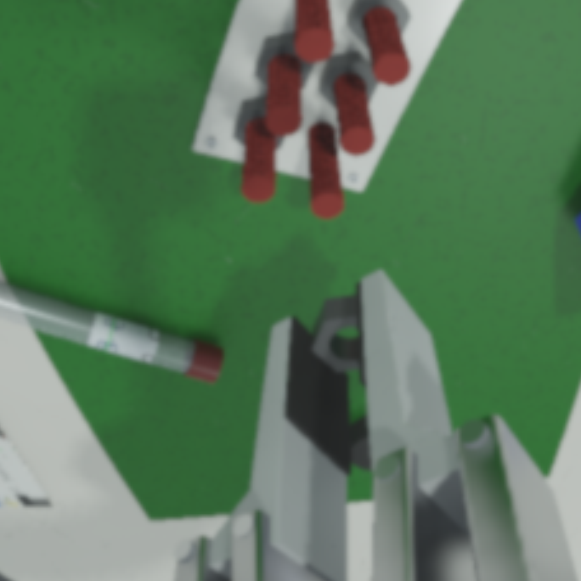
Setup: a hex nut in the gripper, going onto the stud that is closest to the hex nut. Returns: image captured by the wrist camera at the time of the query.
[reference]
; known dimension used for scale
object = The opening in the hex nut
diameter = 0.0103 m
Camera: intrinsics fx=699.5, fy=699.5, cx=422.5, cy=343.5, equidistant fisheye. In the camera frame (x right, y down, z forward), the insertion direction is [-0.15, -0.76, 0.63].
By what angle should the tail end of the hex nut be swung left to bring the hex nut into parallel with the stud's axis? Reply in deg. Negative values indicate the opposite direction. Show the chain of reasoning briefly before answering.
Leading end at [350, 321]
10 mm back along its center line: [351, 348]
If it were straight, that would be at [354, 353]
The difference has a component of 2.5 px left
At about 4.35 px/mm, that's 2.5 / 4.35 = 0.6 mm
Its tail end leans asin(0.6 / 10) = 3° that way, so its leading end points right
Final answer: -3
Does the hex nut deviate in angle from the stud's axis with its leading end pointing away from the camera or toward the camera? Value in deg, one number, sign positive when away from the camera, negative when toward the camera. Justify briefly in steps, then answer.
If it were straight, the hex nut would be seen about 48° from end-on
It's seen about 39° from end-on
Its tail end leans 48 - 39 = 9° toward the camera, so its leading end points away from the camera
Final answer: 9
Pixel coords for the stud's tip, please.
[327, 206]
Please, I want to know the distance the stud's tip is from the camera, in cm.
20.1 cm
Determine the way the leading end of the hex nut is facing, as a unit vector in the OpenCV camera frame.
[-0.10, -0.66, 0.75]
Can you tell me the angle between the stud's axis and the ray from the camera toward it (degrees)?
38
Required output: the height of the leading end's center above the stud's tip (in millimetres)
45.0
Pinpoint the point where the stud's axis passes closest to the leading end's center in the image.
[338, 323]
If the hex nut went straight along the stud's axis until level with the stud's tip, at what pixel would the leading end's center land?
[337, 204]
